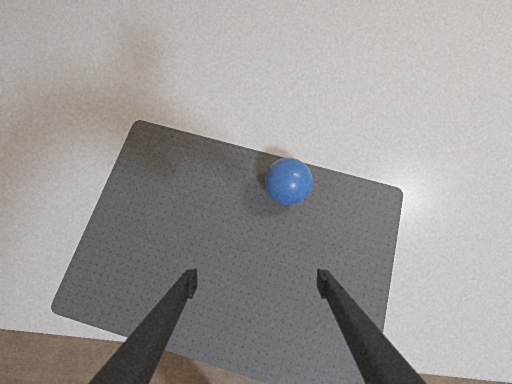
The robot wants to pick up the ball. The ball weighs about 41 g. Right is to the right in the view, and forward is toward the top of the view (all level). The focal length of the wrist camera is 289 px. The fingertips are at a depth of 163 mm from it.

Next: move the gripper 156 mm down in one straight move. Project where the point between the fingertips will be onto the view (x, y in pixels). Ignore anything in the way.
(256, 276)

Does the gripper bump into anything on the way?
Yes
